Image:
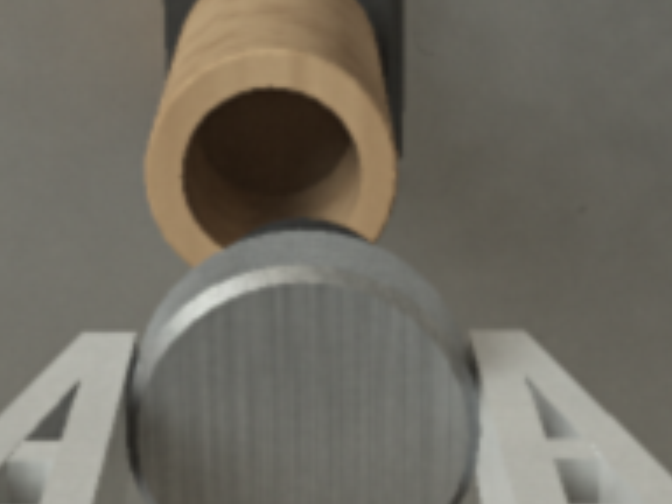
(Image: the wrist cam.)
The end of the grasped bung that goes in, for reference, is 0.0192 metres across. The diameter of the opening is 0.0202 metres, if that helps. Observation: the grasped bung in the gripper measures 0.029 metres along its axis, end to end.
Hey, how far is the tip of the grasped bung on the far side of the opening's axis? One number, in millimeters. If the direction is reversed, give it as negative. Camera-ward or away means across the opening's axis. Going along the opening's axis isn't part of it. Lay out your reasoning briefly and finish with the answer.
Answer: Tip at (303, 313), opening at (271, 176)
Gap along the axis ≈ 44.8 mm
Pushed straight in, it lands at (302, 181)
Its miss has a component of 4.1 px away from the camera
Scale that way ≈ 8.76 px/mm
Offset = 4.1 / 8.76 = 0.5 mm
Answer: 0.5

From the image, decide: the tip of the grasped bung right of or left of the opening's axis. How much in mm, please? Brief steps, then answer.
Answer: Tip at (303, 313), opening at (271, 176)
Gap along the axis ≈ 44.8 mm
Pushed straight in, it lands at (302, 181)
Its miss has a component of 31.3 px right
Scale that way ≈ 8.99 px/mm
Offset = 31.3 / 8.99 = 3.5 mm
Answer: Right, 3.5 mm
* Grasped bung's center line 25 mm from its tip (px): (302, 420)
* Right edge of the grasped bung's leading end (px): (402, 315)
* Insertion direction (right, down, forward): [0.02, -0.39, 0.92]
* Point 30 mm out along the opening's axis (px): (267, 257)
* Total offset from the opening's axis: 3.5 mm
